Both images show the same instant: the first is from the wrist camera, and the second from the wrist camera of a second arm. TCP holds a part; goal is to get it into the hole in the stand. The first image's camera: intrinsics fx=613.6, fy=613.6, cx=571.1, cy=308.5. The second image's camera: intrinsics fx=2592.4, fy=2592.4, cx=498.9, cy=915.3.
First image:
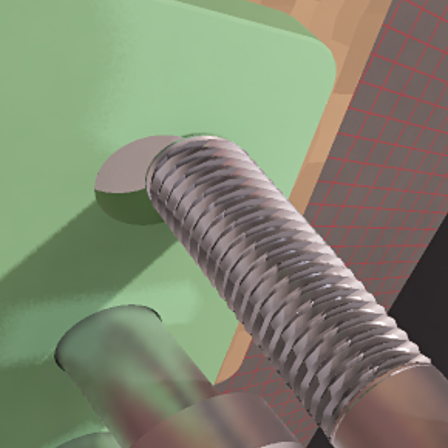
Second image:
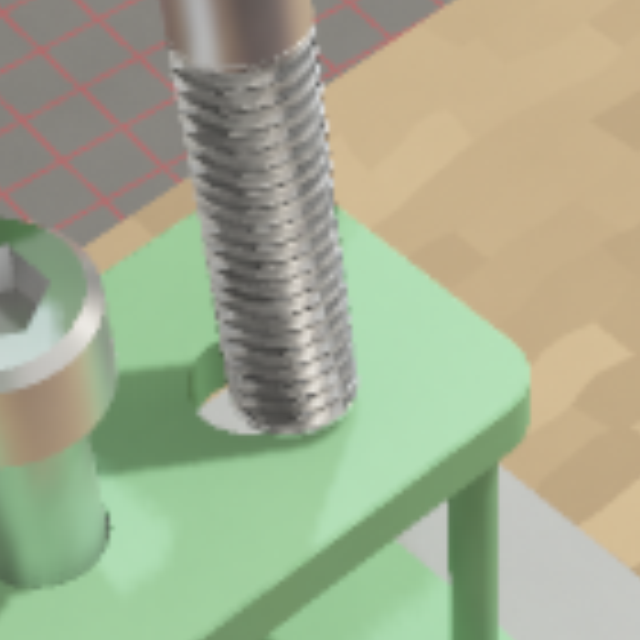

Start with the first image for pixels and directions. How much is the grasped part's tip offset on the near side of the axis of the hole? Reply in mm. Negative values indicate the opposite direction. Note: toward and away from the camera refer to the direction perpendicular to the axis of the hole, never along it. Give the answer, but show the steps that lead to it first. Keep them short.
The first image: tip at (199, 176), hole at (157, 181)
The second image: tip at (294, 393), hole at (254, 381)
Let g be the gap along the axis, d the offset away from the first image's camera, and s the offset to the right in the first image
s ≈ 3.8 mm
In the first image it looks 1.8 mm out along the axis: 0.69 g + 0.72 d - 0.02 s = 1.8
In the second image it looks -1.4 mm out along the axis: 0.67 g - 0.73 d - 0.11 s = -1.4
Solving: g = 0.7 mm, d = 2.0 mm
So: -2.0

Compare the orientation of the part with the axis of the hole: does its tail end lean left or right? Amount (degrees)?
left, 3°
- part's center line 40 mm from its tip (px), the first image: (394, 415)
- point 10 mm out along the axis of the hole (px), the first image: (205, 236)
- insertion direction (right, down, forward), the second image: [0.00, 0.50, 0.87]
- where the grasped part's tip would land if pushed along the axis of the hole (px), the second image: (295, 398)
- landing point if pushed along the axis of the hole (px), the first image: (196, 173)

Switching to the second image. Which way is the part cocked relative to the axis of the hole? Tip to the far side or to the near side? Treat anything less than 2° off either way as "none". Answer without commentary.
near side
